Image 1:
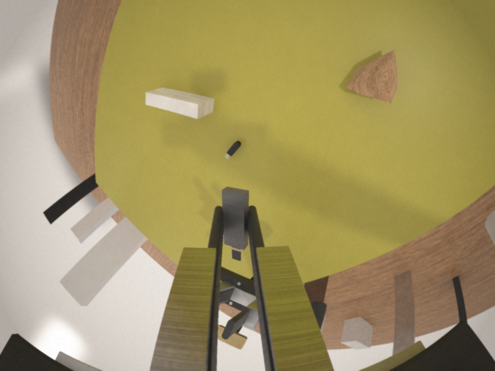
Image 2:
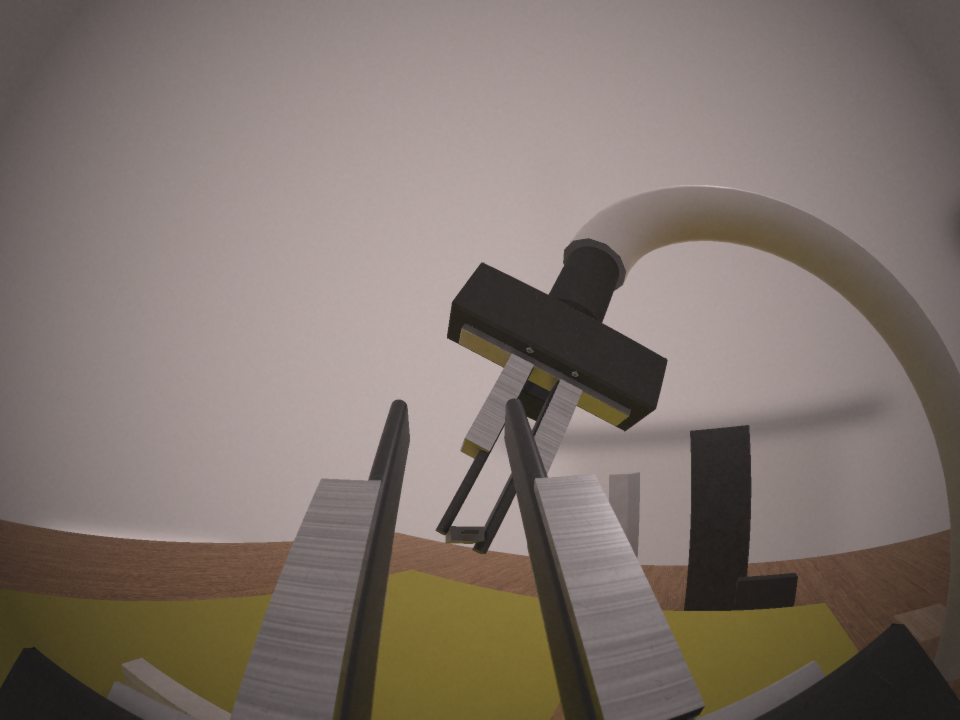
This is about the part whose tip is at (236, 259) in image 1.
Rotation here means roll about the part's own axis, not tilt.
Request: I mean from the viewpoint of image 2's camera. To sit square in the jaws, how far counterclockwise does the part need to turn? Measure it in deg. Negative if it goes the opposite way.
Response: -27.4
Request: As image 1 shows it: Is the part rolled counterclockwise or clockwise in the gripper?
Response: Clockwise
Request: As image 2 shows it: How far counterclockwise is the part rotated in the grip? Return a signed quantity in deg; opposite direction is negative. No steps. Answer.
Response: +27.4
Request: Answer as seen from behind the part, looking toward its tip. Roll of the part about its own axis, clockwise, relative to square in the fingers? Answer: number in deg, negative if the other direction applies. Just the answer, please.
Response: +27.4
